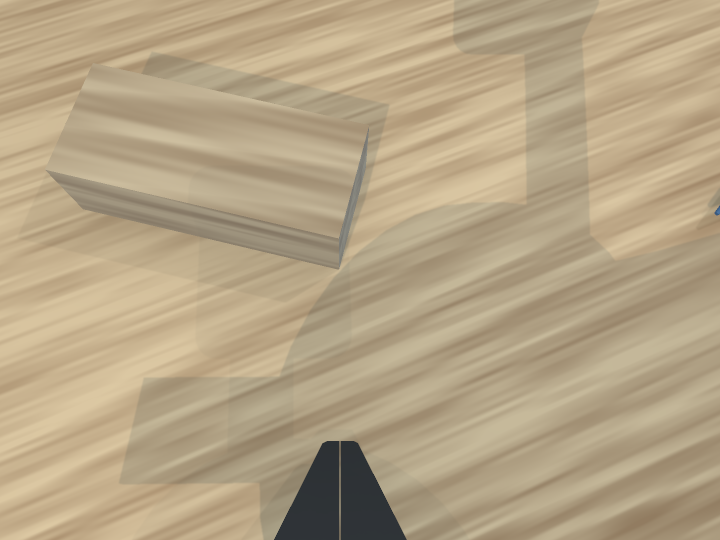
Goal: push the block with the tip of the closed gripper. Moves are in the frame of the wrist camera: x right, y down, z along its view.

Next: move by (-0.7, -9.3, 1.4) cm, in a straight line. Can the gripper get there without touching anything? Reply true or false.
false
